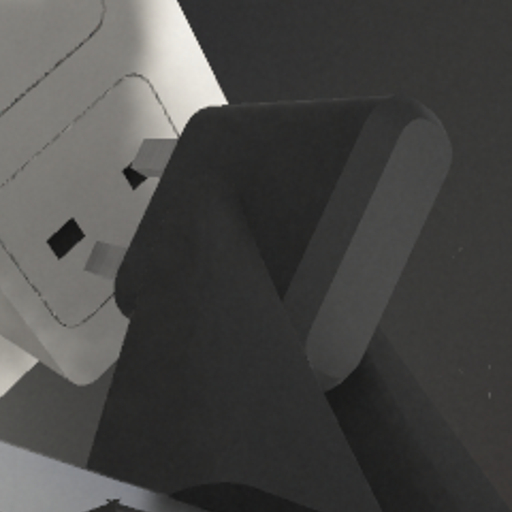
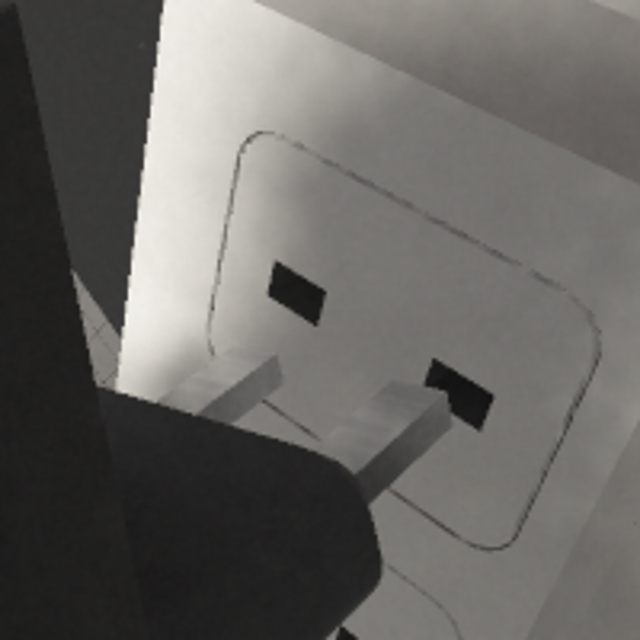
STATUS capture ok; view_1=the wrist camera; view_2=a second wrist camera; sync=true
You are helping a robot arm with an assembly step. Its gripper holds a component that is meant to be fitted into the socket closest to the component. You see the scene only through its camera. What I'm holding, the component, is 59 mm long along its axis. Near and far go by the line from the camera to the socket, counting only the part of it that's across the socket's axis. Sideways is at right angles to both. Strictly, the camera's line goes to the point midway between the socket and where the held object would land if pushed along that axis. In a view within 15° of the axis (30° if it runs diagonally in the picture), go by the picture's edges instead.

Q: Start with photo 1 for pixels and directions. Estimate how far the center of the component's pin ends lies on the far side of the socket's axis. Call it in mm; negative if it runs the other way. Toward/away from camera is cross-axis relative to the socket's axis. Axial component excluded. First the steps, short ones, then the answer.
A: Photo 1: tip at (119, 208), socket at (103, 203)
Photo 2: tip at (338, 379), socket at (372, 341)
Let g be the gap along the axis, d the offset away from photo 1's camera, and s the offset downward in photo 1
s ≈ 0.1 mm
In photo 1 it looks 3.3 mm out along the axis: 0.58 g + 0.81 d = 3.3
In photo 2 it looks 5.3 mm out along the axis: 0.7 g - 0.29 d - 0.66 s = 5.3
Solving: g = 7.2 mm, d = -1.1 mm
Answer: -1.1
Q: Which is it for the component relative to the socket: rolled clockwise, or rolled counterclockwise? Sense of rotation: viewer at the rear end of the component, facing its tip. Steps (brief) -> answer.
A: Across its tip, its midline runs from (89, 273) to (150, 143)
Matched to the socket, that would run from (69, 255) to (169, 162)
So it's rolled about 25° counterclockwise
Answer: Counterclockwise
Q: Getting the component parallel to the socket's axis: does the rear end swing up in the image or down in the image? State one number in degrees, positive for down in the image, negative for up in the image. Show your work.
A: Tip at (119, 208)
50 mm back along its center line: (321, 240)
If it were straight, that would be at (333, 261)
The difference has a component of 17.6 px up in the image
At about 7.39 px/mm, that's 17.6 / 7.39 = 2.4 mm
Its rear end leans asin(2.4 / 50) = 3° that way, so its tip points down in the image
Answer: 3
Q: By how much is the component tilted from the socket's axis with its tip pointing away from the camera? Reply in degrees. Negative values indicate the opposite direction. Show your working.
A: Tip at (119, 208)
50 mm back along its center line: (321, 240)
If it were straight, that would be at (333, 261)
The difference has a component of 16.8 px towards the camera
At about 5.07 px/mm, that's 16.8 / 5.07 = 3.3 mm
Its rear end leans asin(3.3 / 50) = 4° that way, so its tip points away from the camera
Answer: 4
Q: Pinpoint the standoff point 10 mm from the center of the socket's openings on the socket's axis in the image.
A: (133, 210)
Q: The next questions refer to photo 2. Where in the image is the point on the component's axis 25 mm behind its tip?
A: (180, 508)
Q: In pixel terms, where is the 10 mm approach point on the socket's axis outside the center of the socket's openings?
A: (319, 380)
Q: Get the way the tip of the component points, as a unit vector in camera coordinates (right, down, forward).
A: [0.69, -0.44, 0.57]
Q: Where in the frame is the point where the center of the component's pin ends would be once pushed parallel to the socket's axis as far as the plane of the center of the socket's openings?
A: (377, 351)
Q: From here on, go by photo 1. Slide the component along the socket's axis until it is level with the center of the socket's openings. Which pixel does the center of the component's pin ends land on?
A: (98, 203)
